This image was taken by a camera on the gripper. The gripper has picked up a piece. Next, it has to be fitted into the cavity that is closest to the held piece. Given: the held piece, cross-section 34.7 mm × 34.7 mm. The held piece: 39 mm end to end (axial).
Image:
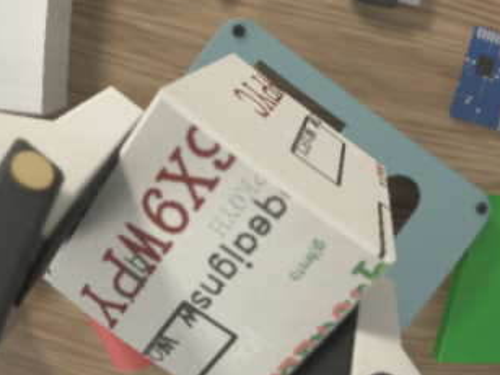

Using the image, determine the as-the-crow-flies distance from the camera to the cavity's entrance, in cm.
18.8 cm
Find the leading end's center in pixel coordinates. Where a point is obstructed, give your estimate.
[256, 180]
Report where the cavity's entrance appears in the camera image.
[270, 137]
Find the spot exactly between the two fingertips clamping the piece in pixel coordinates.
[228, 225]
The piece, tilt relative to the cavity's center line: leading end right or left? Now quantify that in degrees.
Right, 10°
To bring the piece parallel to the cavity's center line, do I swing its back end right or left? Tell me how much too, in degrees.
Right, 10°
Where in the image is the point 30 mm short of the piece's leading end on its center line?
[218, 248]
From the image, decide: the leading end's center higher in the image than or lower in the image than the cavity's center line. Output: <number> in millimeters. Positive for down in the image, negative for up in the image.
-3.4
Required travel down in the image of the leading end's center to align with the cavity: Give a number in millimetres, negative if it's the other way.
3.4
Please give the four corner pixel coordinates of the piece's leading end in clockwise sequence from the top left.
[235, 57], [379, 166], [278, 288], [143, 189]
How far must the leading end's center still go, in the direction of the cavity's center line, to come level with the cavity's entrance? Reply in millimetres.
Hard to tell from nearly end-on: roughly 66 to 86 mm. A side view would help.
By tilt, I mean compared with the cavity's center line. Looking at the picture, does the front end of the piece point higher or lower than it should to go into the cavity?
higher
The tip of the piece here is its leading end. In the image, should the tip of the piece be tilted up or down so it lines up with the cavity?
down
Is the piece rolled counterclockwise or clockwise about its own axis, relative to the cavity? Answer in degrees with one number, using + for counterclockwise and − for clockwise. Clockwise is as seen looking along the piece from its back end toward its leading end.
0
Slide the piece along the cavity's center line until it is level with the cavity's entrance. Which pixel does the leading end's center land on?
[257, 126]
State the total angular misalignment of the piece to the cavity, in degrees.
12°
